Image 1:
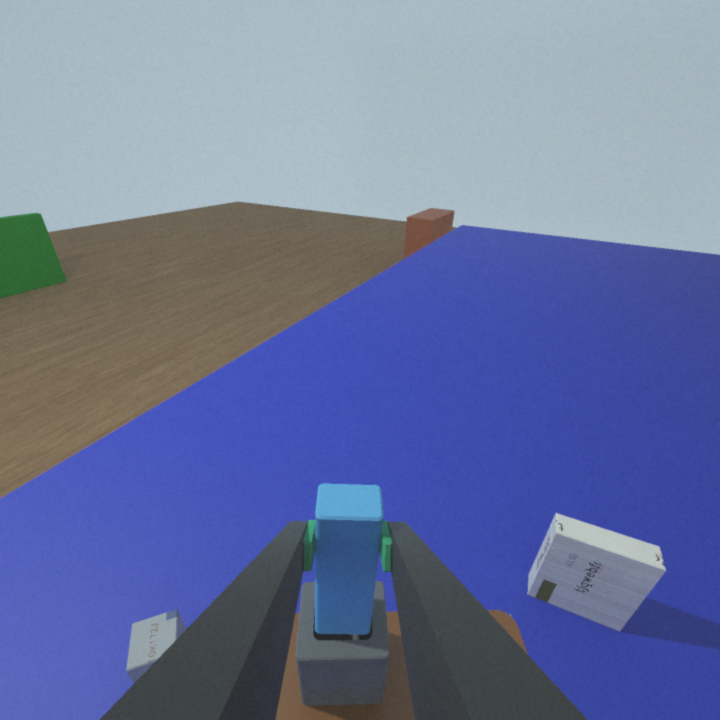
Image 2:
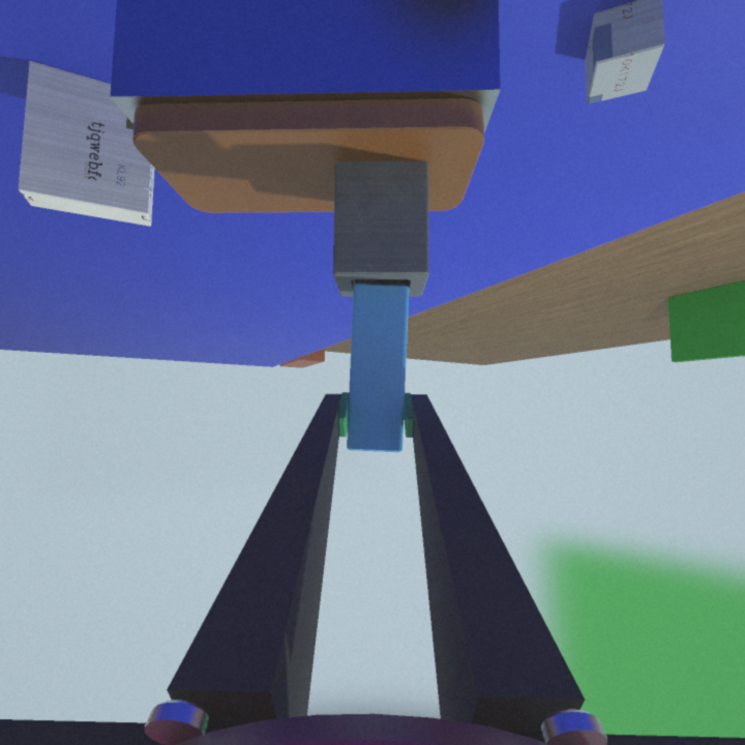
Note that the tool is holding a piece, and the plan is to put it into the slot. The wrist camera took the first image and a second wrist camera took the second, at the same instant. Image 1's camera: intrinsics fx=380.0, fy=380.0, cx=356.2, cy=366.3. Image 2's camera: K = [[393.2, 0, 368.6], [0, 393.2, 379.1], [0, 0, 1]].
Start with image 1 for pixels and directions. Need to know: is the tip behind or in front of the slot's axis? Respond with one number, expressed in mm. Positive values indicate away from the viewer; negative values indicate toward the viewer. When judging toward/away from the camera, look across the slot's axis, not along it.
0
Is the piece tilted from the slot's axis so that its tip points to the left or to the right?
left
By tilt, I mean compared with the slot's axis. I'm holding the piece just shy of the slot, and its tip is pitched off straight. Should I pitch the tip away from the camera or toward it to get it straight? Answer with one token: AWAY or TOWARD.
AWAY
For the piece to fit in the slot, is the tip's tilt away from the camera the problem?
No
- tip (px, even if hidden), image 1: [342, 614]
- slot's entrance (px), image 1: [343, 616]
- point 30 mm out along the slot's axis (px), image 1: [343, 561]
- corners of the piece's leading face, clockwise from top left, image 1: [319, 597], [366, 598], [368, 633], [316, 632]
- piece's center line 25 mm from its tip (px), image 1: [345, 564]
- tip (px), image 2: [381, 288]
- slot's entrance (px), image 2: [380, 286]
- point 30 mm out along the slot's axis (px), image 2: [380, 380]
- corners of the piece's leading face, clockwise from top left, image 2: [355, 283], [407, 285], [405, 293], [357, 291]
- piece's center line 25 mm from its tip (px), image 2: [377, 367]
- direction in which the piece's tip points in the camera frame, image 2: [0.04, -1.00, 0.02]
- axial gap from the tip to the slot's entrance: 1 mm
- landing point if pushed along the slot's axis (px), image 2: [381, 286]
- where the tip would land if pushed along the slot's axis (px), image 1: [342, 616]
